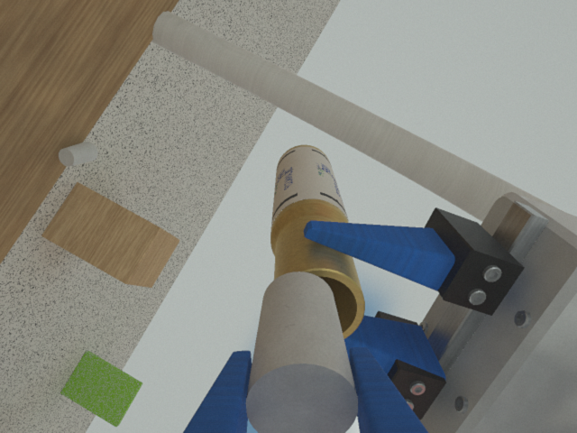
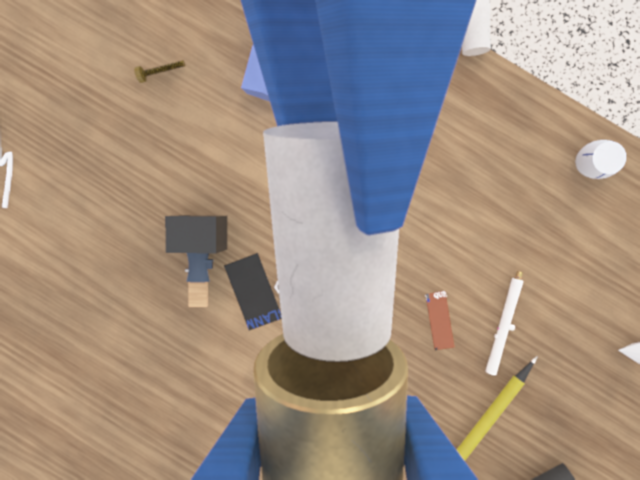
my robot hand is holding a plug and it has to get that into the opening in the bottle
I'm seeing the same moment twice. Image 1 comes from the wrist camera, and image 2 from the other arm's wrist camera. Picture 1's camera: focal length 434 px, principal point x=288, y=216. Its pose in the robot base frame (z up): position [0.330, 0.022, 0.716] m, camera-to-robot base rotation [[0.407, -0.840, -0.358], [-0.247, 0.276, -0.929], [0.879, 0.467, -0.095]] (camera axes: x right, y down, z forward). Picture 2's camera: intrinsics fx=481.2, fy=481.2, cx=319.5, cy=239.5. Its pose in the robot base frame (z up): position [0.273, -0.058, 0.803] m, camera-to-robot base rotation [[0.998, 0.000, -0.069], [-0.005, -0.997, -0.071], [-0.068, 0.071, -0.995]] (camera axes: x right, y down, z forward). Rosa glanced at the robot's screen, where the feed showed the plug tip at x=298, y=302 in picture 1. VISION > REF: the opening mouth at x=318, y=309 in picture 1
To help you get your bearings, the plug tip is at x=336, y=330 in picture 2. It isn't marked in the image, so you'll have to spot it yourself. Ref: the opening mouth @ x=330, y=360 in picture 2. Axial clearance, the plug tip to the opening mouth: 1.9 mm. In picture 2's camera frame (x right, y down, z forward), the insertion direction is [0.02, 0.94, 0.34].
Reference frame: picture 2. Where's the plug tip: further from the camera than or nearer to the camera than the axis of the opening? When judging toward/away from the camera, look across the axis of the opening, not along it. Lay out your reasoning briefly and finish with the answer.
Picture 2: tip at x=336, y=330, opening at x=330, y=360
Picture 1: tip at x=298, y=302, opening at x=318, y=309
Let g be the gap along the axis, d the offset away from picture 2's camera, and s the offset to the right in picture 2
s ≈ 1.2 mm
In picture 2 it looks 5.2 mm out along the axis: 0.83 g + 0.55 d = 5.2
In picture 1 it looks -5.2 mm across the axis (right is positive): -0.88 d + 0.47 s = -5.2
Solving: g = 1.9 mm, d = 6.6 mm
Answer: further

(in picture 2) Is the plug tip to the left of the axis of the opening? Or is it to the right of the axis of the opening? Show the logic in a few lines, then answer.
Tip at x=336, y=330, opening at x=330, y=360
Gap along the axis ≈ 1.9 mm
Pushed straight in, it lands at x=337, y=339
Its miss has a component of 7.1 px to the right
Scale that way ≈ 5.75 px/mm
Offset = 7.1 / 5.75 = 1.2 mm
Answer: right
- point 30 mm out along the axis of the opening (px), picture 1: x=327, y=393
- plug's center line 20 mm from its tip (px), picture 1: x=300, y=353
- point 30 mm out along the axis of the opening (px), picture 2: x=326, y=184
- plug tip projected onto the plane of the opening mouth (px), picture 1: x=298, y=298
